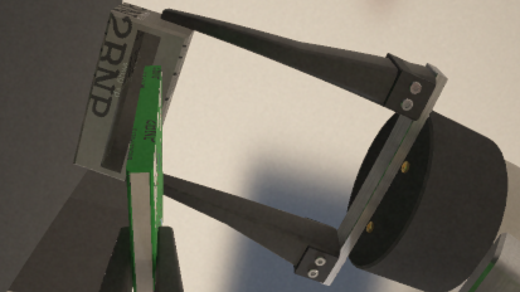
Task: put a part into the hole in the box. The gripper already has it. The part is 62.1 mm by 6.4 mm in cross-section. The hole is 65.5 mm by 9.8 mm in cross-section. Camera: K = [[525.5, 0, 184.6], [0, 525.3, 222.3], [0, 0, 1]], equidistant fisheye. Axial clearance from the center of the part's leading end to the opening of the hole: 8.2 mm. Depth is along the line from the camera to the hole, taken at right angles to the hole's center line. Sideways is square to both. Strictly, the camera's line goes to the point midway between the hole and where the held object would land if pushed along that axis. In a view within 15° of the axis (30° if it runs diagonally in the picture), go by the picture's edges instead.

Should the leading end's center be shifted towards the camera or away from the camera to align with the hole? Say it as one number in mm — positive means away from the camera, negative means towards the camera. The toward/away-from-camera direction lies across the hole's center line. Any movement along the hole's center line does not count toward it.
-3.2
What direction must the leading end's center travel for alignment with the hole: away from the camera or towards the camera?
Towards
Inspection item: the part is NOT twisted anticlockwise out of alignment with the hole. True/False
False
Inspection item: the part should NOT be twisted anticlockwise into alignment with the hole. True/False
True
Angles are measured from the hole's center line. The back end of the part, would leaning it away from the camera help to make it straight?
Yes
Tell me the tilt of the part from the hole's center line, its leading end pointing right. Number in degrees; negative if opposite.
-8
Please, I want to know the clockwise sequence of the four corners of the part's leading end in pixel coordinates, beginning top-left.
(146, 66), (159, 65), (161, 203), (150, 203)
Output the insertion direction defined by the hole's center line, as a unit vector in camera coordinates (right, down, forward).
[0.14, -0.54, 0.83]
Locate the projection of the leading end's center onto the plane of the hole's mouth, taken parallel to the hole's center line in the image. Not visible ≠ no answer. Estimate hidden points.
(158, 130)
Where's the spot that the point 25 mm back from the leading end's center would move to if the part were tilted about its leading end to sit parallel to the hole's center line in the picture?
(141, 165)
